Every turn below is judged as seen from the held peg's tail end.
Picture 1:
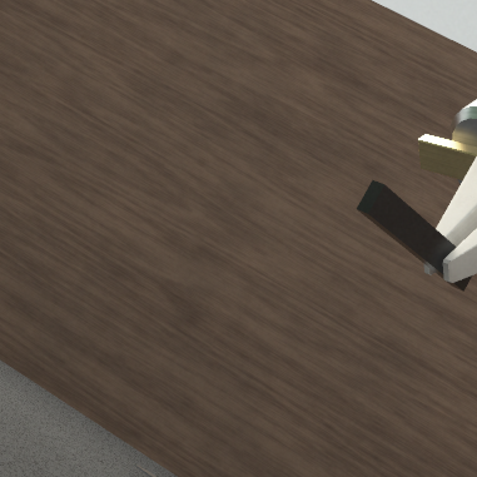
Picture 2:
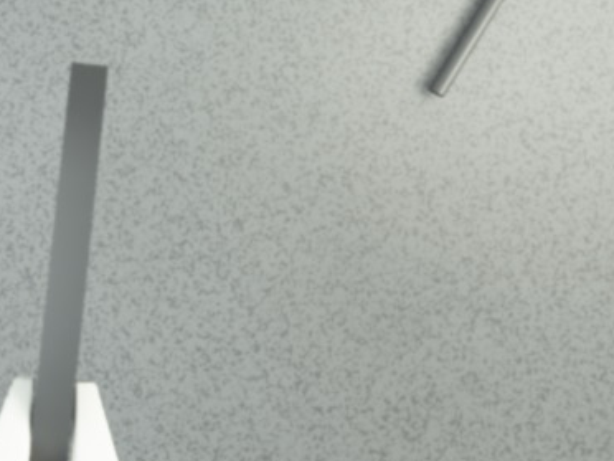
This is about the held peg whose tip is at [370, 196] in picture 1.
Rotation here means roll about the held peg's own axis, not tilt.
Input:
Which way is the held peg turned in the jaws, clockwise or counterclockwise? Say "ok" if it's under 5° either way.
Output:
ok
